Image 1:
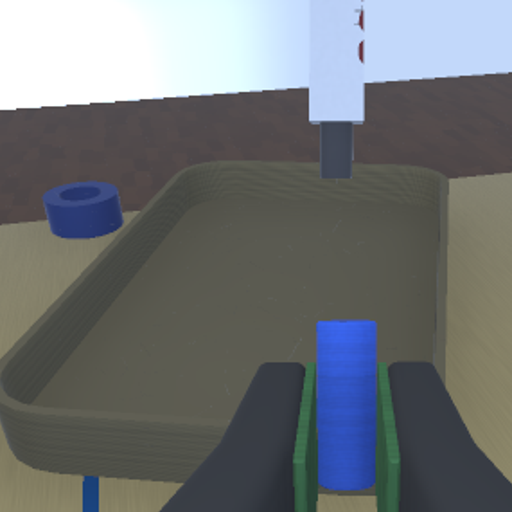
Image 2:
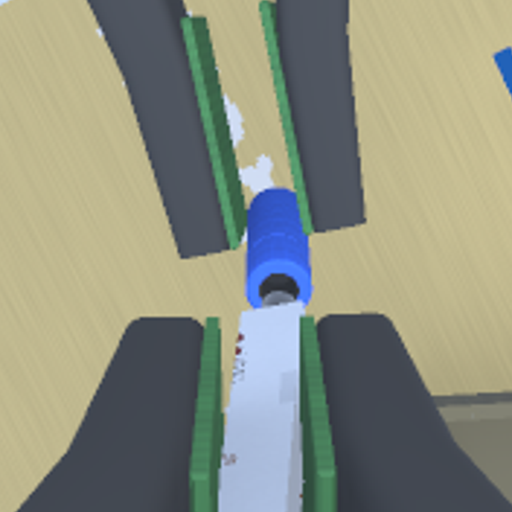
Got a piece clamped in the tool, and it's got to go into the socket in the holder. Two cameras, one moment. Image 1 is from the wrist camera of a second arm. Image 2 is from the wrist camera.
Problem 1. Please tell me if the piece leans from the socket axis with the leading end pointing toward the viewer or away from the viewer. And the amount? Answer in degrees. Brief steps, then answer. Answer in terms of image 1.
If it were straight, the piece would be seen about 99° from end-on
It's seen about 90° from end-on
Its rear end leans 99 - 90 = 9° toward the viewer, so its leading end points away from the viewer
Answer: 9° away
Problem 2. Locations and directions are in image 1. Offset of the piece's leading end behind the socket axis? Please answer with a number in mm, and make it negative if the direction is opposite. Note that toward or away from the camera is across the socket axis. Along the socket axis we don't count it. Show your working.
Image 1: leading end at [336, 178], socket at [346, 320]
Image 2: leading end at [279, 308], socket at [279, 291]
Let g be the gap along the axis, d the offset away from image 1's camera, and s the offset to the right in image 1
s ≈ -1.4 mm
In image 1 it looks 18.8 mm out along the axis: 1.0 g + 0.02 d = 18.8
In image 2 it looks 2.0 mm out along the axis: 0.47 g + 0.87 d + 0.16 s = 2.0
Solving: g = 19.0 mm, d = -7.7 mm
Answer: -7.7
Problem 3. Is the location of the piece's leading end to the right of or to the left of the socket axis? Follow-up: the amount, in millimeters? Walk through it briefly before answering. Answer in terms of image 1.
Leading end at [336, 178], socket at [346, 320]
Gap along the axis ≈ 19.0 mm
Pushed straight in, it lands at [336, 322]
Its miss has a component of 9.8 px to the left
Scale that way ≈ 6.98 px/mm
Offset = 9.8 / 6.98 = 1.4 mm
Answer: 1.4 mm left
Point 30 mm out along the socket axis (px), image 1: [345, 105]
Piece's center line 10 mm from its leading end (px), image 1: [336, 96]
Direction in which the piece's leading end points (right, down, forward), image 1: [-0.01, 0.95, 0.32]
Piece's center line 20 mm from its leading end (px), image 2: [272, 376]
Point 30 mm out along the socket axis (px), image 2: [282, 416]
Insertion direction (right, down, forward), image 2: [-0.01, -0.56, 0.83]
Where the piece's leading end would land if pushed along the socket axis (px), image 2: [277, 238]
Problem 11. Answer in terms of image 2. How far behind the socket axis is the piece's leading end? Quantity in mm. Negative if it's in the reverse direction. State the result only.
-7.7
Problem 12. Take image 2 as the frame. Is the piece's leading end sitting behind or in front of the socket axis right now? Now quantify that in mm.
7.7 mm in front
